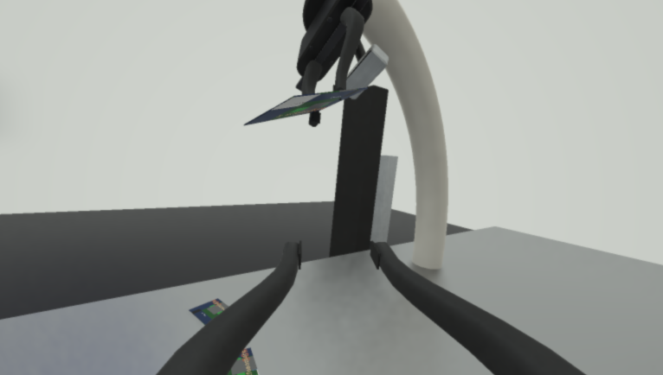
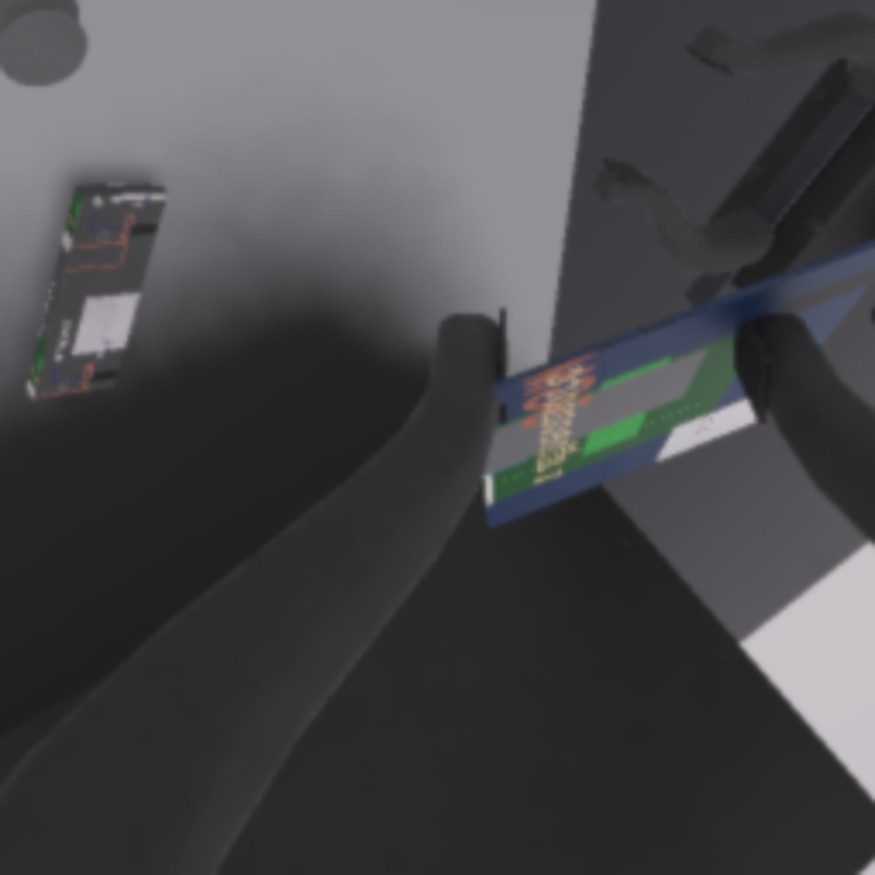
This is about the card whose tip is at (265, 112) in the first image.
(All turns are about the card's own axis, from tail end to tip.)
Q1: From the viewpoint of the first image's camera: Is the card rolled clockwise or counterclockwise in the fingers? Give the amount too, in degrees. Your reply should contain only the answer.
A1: clockwise, 21.1°
